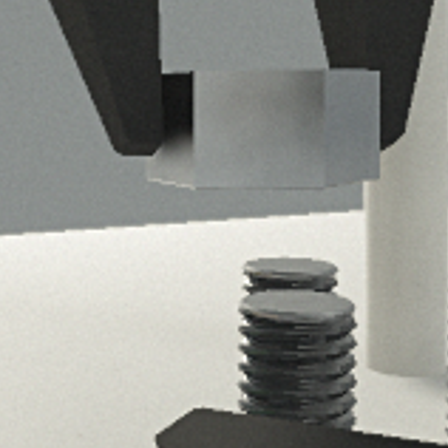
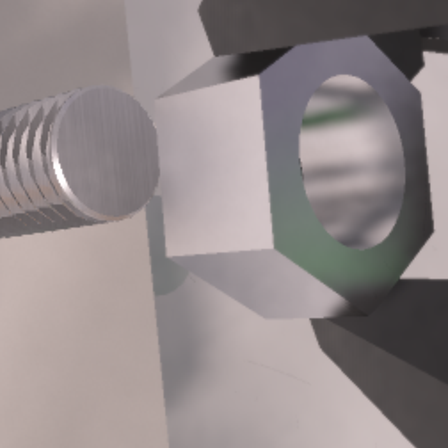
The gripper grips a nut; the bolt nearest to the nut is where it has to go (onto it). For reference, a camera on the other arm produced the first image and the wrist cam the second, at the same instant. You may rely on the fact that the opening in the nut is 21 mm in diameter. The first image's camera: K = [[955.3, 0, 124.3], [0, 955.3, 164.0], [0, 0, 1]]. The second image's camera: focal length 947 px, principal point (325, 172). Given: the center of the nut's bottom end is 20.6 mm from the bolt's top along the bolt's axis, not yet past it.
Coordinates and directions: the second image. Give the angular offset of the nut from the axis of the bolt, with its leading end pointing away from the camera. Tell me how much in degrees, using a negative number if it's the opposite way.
0

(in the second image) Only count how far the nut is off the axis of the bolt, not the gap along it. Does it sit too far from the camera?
Yes.

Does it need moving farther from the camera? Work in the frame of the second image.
No.

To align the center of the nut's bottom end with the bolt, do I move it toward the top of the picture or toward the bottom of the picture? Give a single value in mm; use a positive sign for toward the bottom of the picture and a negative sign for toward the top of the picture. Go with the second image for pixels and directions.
-6.7

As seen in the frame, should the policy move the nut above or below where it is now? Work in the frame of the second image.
Above

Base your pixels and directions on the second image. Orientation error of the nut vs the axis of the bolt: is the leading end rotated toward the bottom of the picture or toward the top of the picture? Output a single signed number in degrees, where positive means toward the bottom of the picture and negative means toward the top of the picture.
-1
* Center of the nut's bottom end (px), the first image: (261, 179)
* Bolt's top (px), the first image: (297, 300)
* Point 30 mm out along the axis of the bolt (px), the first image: (298, 120)
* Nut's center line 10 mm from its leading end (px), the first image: (260, 117)
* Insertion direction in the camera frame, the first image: [0.00, 1.00, 0.06]
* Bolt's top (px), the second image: (112, 151)
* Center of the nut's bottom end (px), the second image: (251, 176)
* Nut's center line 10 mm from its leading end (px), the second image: (310, 168)
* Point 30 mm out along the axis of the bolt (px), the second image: (271, 118)
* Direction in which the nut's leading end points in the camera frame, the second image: [-0.78, 0.11, 0.62]
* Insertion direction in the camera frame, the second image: [-0.78, 0.12, 0.62]
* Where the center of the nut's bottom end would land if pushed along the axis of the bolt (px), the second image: (147, 193)
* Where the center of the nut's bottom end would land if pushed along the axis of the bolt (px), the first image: (260, 307)

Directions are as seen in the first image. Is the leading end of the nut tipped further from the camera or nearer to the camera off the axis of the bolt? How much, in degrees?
0 deg
